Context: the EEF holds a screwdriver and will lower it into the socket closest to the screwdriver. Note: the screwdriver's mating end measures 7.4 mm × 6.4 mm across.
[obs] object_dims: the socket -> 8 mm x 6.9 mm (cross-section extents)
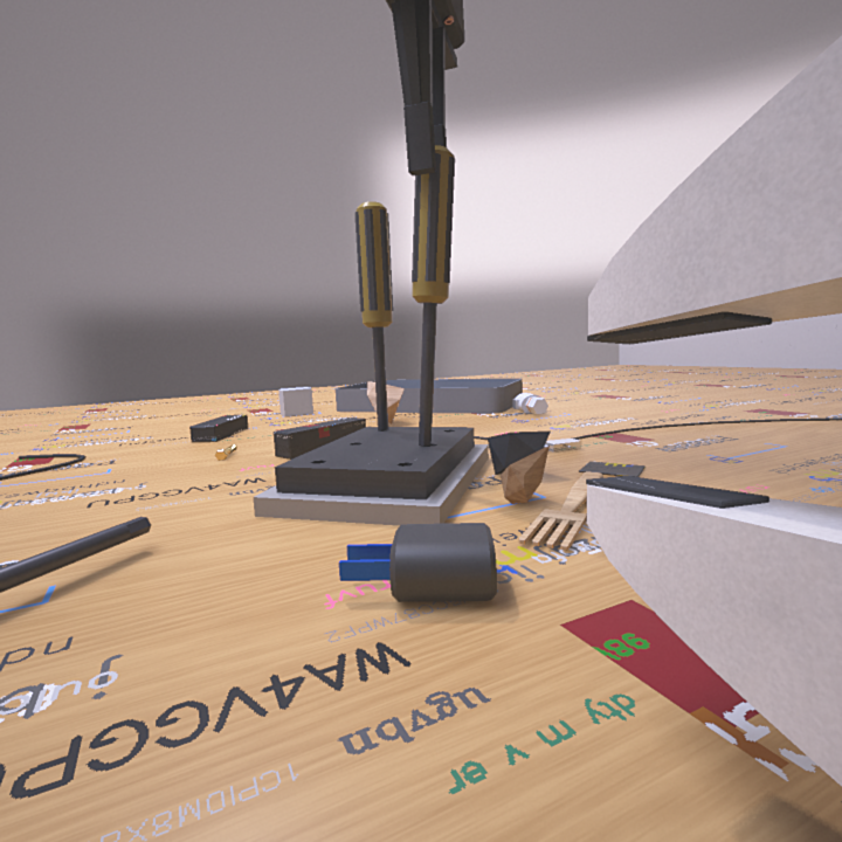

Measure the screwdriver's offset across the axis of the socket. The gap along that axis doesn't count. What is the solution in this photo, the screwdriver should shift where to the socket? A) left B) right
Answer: B
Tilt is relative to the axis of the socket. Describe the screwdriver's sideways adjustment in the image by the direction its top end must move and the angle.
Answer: Left, 4°
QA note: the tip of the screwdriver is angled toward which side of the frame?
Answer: Left
